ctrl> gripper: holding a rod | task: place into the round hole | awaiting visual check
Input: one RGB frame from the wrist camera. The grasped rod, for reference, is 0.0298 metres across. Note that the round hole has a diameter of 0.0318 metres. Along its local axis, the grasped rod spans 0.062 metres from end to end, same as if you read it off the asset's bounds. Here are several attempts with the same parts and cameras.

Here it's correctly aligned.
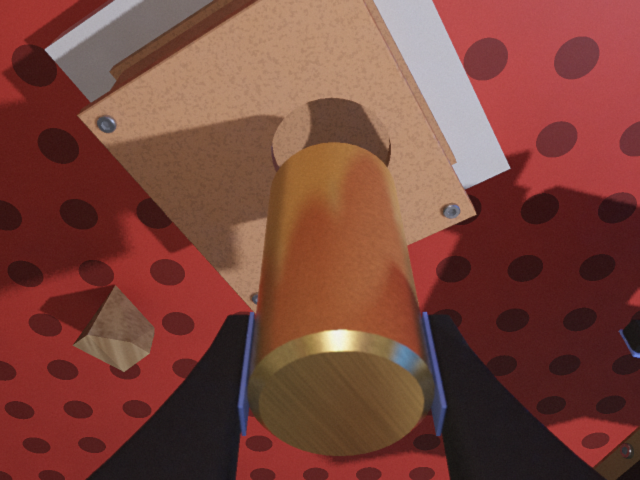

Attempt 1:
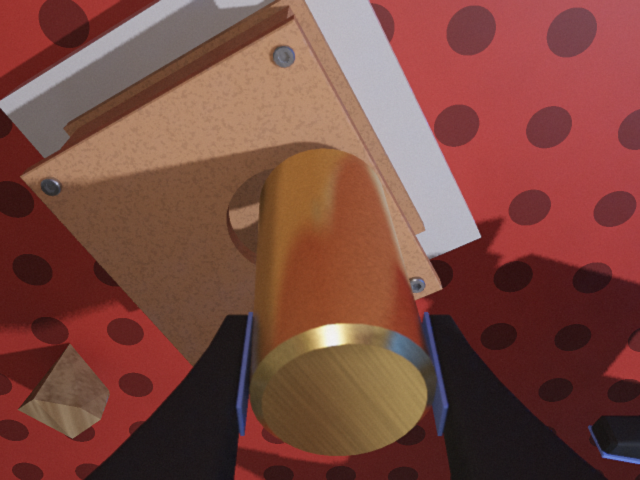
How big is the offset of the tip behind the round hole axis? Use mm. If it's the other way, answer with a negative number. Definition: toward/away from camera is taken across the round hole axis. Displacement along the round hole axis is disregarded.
-8.4
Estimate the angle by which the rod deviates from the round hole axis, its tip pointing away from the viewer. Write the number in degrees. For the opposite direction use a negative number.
-1
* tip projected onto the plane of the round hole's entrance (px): x=321, y=195

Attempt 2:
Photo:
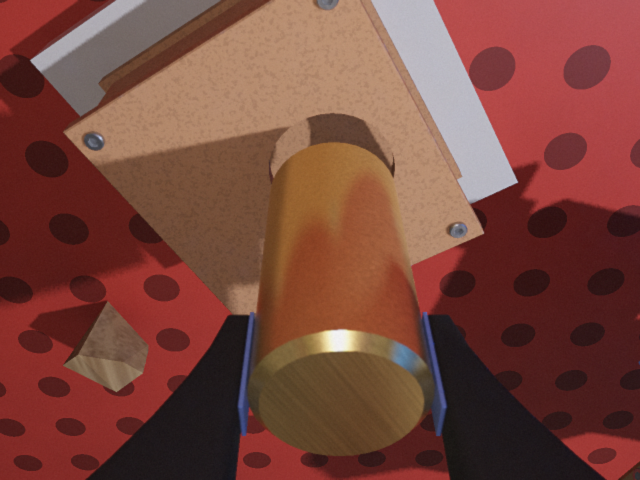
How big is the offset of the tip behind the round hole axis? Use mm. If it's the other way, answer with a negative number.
0.5
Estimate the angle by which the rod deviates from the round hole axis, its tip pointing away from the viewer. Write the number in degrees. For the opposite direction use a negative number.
0
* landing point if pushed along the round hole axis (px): x=331, y=173
